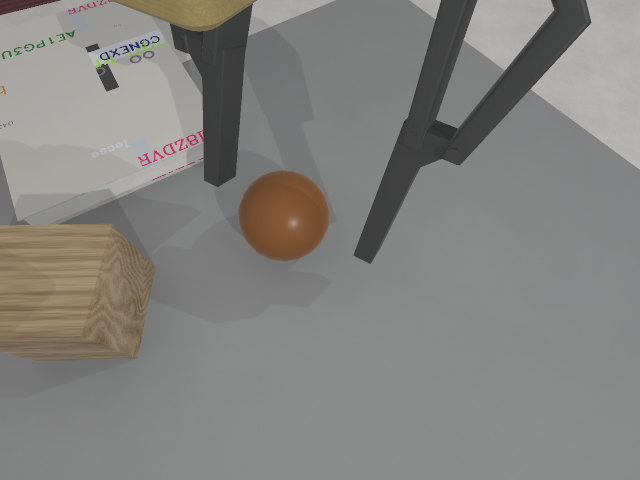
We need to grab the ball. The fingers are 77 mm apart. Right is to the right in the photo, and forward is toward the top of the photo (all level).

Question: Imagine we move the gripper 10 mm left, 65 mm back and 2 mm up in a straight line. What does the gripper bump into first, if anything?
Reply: Nothing
